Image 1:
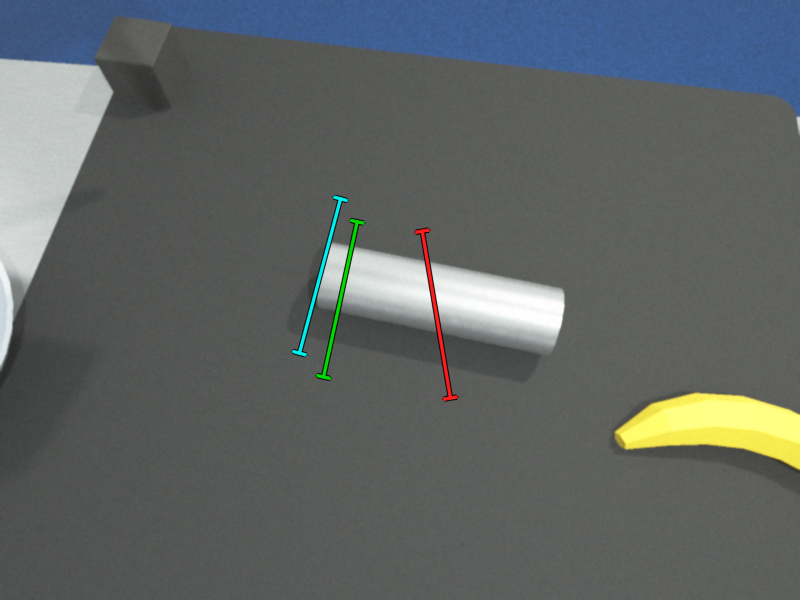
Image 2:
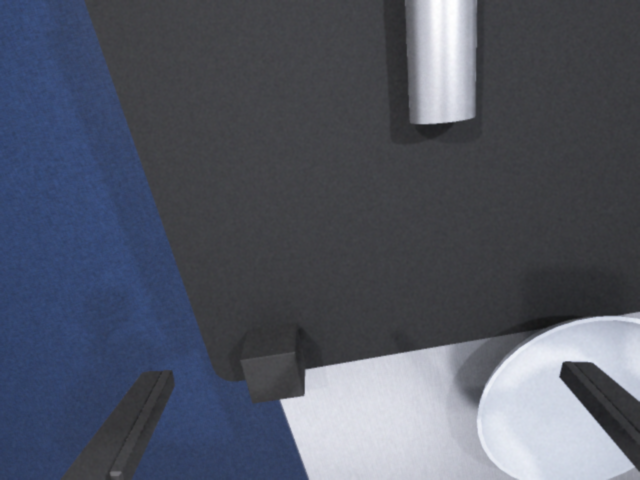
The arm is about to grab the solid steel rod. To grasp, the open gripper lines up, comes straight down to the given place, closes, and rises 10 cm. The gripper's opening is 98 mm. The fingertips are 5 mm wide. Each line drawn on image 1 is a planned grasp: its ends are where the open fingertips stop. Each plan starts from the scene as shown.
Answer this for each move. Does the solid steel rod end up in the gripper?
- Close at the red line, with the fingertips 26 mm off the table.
No
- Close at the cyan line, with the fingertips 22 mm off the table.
No
